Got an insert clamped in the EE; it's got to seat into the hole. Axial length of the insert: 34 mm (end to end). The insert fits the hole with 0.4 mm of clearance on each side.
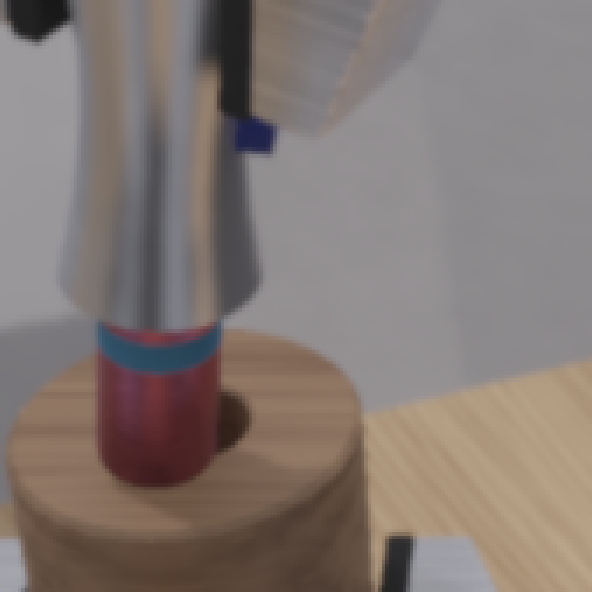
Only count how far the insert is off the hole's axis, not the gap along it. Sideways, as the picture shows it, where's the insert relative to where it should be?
Too far left
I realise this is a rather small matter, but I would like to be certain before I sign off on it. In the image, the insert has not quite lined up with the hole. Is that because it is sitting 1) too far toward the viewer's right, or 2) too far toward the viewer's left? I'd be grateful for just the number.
2
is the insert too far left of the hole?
yes
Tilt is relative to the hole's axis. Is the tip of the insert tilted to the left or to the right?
The tip is tilted to the left.
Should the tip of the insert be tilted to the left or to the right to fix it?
The tip should be tilted to the right.
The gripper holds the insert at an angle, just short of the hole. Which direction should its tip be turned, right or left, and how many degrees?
Right, 6 degrees
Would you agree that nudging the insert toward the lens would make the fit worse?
Yes
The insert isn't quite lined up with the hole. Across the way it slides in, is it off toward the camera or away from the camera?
toward
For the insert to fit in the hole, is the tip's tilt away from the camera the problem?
Yes
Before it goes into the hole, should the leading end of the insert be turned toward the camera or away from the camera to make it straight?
toward
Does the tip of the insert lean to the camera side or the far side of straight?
It leans to the far side, by 7°.
